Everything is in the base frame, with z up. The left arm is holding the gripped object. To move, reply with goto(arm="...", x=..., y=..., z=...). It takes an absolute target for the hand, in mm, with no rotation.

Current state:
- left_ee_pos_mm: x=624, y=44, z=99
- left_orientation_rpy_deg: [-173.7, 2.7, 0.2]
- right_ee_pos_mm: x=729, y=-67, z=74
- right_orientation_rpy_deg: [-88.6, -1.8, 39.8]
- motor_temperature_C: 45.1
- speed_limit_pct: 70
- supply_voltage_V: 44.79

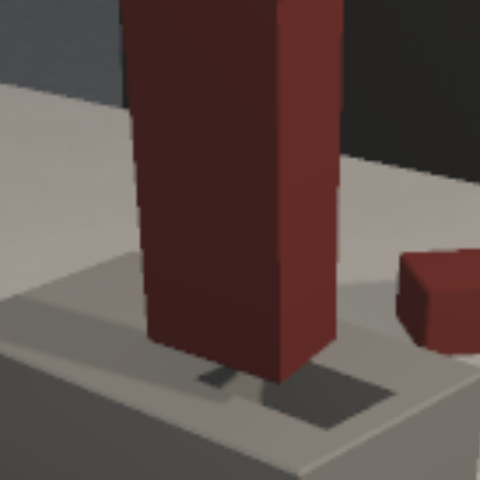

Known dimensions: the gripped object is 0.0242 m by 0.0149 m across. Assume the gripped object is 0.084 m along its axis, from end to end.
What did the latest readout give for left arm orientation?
[-173.7, 2.7, 0.2]

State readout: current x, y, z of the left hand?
x=624, y=44, z=99
